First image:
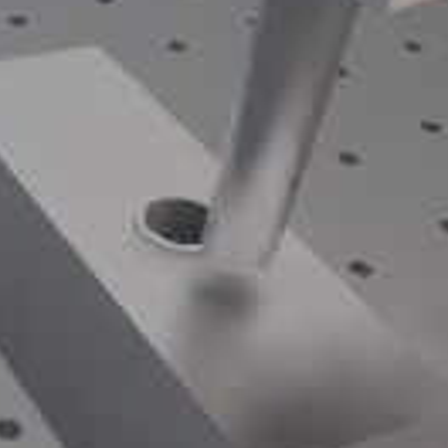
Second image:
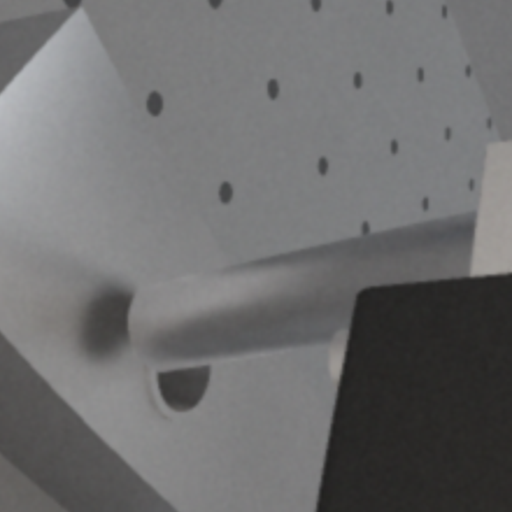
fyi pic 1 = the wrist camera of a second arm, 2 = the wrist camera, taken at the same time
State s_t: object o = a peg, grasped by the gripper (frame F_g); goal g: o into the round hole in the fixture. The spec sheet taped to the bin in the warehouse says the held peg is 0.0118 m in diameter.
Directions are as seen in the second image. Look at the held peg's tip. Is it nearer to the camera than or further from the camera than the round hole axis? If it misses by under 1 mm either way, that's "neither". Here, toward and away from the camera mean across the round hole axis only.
Nearer
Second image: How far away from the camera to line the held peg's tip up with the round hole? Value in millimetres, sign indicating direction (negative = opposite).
+11.3
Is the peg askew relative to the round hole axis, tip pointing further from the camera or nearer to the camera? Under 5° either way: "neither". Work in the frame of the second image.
neither
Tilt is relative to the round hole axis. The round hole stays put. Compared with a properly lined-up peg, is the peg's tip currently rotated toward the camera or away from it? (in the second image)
The tip is rotated 3° away from the camera.
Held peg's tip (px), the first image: (238,244)
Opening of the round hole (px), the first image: (182,220)
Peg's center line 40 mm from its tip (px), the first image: (299,37)
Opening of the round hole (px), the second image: (184,368)
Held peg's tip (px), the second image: (158,328)
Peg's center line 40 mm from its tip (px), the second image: (414,277)
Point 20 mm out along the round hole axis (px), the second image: (296,383)
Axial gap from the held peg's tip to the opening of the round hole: 3.7 mm
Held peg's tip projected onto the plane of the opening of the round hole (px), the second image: (138,326)
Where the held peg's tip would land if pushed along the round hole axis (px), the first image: (233,263)
